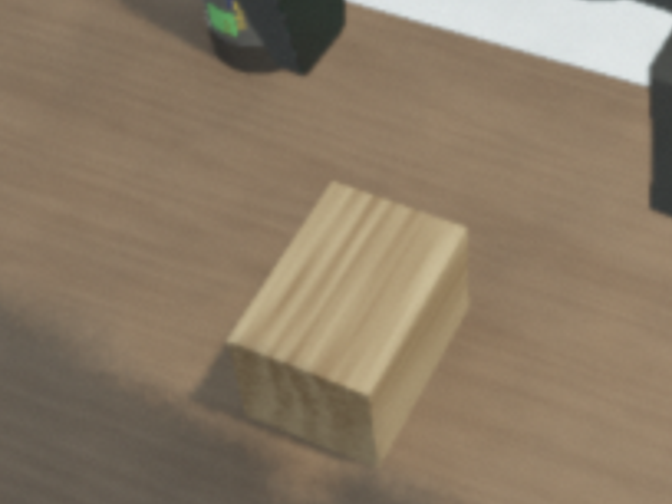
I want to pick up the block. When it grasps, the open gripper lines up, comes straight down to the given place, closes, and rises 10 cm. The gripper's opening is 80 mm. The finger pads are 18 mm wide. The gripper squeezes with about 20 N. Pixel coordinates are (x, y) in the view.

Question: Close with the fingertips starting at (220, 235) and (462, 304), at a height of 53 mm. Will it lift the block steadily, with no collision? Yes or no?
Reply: No
